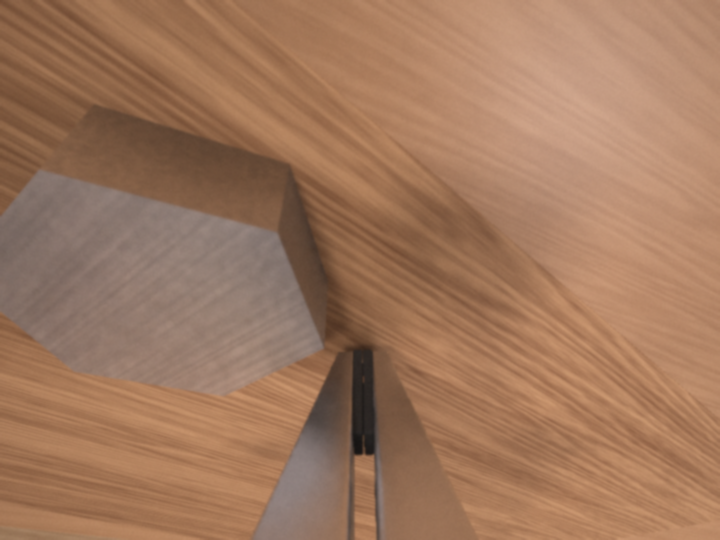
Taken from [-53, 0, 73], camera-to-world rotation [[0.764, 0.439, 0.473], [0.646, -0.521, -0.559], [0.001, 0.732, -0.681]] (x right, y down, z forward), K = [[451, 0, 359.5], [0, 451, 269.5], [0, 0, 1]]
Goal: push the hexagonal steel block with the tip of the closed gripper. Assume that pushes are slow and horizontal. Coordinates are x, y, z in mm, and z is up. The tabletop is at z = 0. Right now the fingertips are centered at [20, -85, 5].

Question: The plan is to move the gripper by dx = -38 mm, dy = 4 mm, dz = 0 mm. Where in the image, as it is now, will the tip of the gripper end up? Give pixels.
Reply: [251, 301]

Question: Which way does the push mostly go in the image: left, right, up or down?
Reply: left

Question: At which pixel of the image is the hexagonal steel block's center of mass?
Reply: [171, 277]

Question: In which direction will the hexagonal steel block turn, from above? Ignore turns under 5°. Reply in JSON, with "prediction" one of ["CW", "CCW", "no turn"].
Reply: {"prediction": "no turn"}
